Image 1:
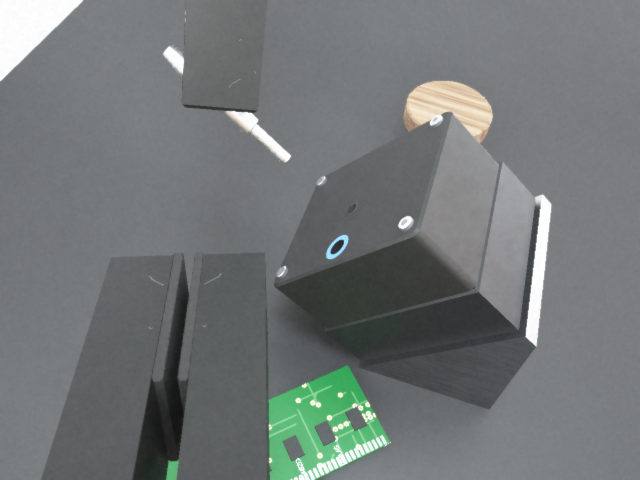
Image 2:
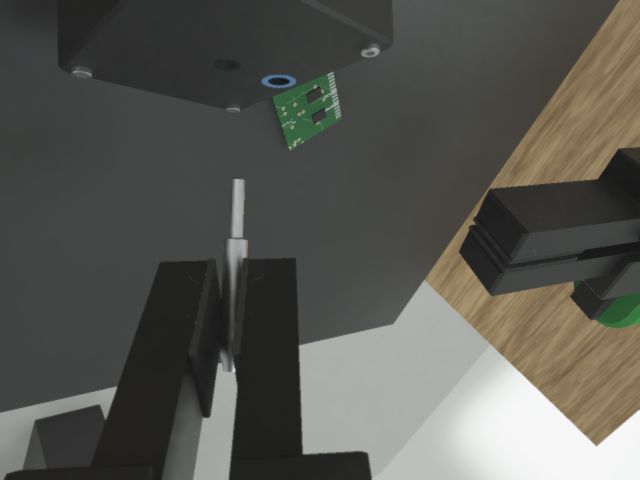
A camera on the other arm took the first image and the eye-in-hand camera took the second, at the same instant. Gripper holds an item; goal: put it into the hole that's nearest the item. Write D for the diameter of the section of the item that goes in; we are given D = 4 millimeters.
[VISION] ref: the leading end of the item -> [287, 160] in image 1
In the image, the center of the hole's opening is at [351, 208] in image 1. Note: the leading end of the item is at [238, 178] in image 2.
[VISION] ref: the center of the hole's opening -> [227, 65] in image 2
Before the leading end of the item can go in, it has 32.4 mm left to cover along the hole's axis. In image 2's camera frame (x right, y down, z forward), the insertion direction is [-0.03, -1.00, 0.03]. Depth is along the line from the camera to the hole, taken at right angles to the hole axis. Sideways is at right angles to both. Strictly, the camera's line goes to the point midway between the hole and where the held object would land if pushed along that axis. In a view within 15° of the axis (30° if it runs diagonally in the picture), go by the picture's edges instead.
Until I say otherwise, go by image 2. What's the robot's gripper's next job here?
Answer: Tilt the item's rear end 3° to the right, pivoting on its tip. Move the item 2.4 mm to the left and 2.4 mm nearer to the camera. Then slide it straight in.
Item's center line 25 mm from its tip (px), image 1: [236, 113]
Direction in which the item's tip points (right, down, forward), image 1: [0.71, 0.63, 0.33]
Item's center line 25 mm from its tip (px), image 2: [234, 263]
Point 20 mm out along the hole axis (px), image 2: [228, 133]
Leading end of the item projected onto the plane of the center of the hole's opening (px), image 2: [235, 68]
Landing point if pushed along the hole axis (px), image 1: [348, 215]
